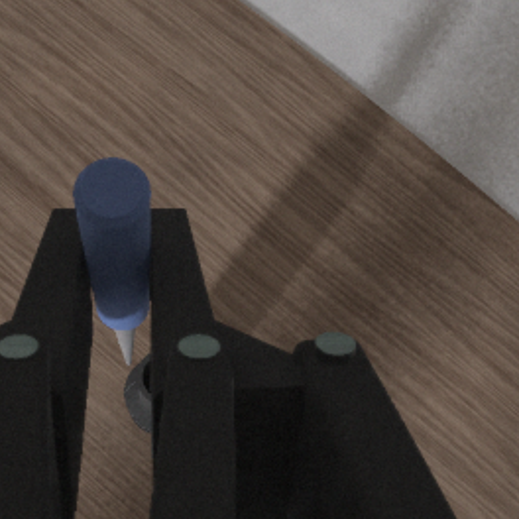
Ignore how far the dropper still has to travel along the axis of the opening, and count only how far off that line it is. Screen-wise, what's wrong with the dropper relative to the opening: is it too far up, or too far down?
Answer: It's too far up on the screen.
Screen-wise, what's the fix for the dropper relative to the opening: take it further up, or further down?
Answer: Take it further down on the screen.
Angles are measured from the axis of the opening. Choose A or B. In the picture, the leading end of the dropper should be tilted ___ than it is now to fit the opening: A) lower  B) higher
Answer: B
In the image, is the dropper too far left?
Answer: Yes
